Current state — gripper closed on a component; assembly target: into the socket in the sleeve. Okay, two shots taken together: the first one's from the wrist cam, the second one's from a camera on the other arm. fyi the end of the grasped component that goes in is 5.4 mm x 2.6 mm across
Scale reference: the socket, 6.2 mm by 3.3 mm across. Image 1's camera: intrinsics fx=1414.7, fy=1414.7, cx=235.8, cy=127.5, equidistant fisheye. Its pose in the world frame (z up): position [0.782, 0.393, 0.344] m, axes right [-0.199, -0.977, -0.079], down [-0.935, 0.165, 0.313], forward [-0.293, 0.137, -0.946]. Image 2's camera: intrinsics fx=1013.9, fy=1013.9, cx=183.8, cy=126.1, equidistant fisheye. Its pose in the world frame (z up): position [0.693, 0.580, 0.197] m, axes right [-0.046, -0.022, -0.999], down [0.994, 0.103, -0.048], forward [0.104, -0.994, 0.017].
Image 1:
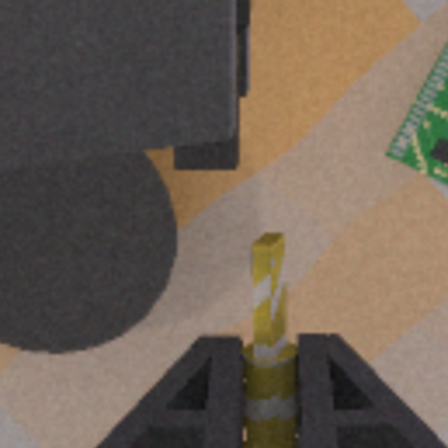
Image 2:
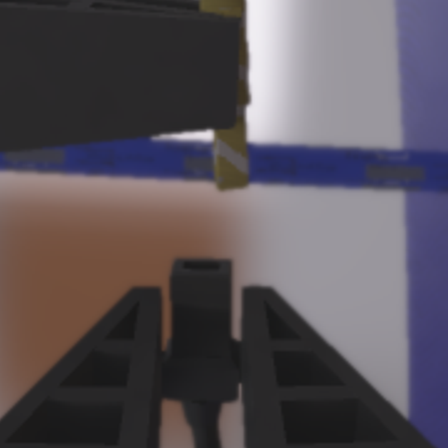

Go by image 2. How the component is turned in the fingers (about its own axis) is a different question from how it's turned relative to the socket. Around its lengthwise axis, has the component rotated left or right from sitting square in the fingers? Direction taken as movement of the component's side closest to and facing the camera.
Right

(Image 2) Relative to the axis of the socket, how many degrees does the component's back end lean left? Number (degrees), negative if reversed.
3

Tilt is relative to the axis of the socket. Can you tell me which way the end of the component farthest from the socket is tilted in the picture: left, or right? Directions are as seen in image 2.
Left

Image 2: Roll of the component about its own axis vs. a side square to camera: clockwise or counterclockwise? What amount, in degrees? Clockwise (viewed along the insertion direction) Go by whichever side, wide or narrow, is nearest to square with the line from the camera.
Unclear from this view: probably between 4° clockwise and 32° counterclockwise. I'd look again from closer, or from another side.

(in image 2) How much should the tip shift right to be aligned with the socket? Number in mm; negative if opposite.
-5.0

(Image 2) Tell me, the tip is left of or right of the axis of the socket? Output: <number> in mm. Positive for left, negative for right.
-5.0

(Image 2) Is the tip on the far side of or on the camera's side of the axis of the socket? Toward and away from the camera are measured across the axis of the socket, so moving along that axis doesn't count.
Far side

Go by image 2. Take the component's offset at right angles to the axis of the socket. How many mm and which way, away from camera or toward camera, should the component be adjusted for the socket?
6.4 mm toward the camera.

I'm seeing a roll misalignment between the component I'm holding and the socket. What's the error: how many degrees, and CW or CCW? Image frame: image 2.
19° CCW

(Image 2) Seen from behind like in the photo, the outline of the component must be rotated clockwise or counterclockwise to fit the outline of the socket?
clockwise
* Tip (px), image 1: (269, 238)
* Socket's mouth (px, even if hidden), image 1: (208, 158)
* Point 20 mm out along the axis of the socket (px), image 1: (211, 323)
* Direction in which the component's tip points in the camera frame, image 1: [-0.01, -0.98, -0.22]
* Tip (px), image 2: (232, 187)
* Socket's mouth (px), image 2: (201, 265)
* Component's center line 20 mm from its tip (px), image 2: (227, 69)
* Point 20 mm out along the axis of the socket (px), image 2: (201, 148)
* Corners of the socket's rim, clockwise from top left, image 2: (183, 260), (221, 261), (220, 270), (181, 269)
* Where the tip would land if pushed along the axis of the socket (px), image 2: (231, 249)
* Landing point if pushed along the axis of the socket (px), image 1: (268, 146)

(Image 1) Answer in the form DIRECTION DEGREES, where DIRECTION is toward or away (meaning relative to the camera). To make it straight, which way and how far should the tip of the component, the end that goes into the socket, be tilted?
toward 3

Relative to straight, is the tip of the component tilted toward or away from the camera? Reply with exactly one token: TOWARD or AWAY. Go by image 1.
AWAY
